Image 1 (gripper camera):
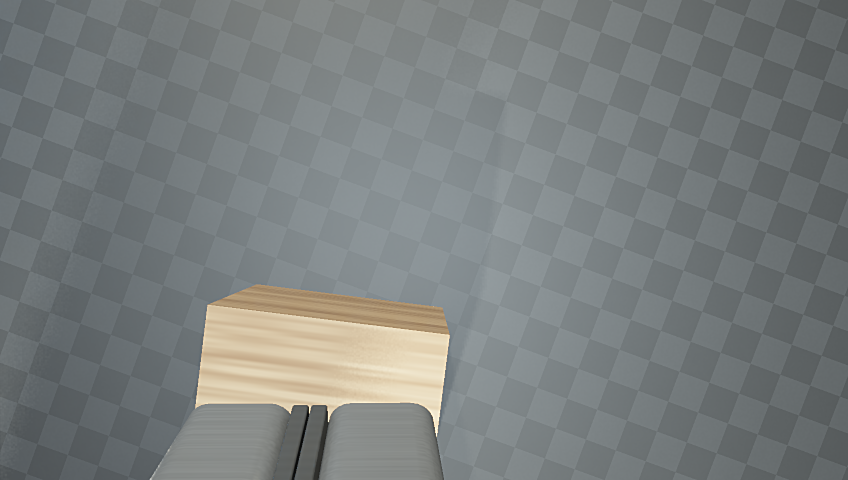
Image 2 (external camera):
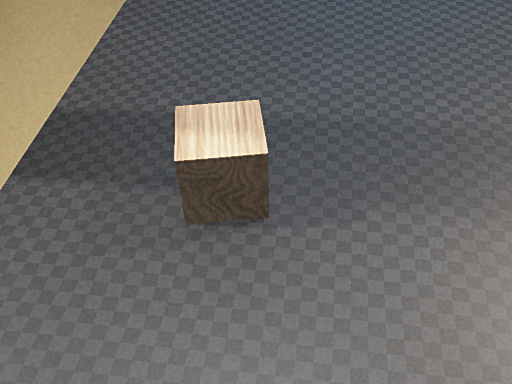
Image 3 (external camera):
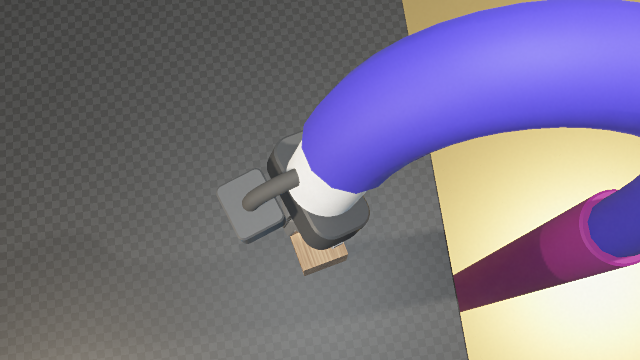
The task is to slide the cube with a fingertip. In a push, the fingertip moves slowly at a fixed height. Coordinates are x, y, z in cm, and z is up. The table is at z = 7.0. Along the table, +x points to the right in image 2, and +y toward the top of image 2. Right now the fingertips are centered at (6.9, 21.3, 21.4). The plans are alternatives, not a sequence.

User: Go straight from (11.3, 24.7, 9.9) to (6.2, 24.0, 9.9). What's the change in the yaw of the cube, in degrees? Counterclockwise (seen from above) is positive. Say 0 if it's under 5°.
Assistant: 9

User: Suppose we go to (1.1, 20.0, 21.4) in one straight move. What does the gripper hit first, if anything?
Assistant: Nothing

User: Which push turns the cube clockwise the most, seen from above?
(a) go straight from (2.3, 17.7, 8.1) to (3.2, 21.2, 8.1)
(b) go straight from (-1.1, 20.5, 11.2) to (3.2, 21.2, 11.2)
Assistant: (a)

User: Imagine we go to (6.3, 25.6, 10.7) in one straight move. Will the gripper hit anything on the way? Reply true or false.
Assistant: true

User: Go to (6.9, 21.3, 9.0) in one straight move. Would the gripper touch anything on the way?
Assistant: Yes.
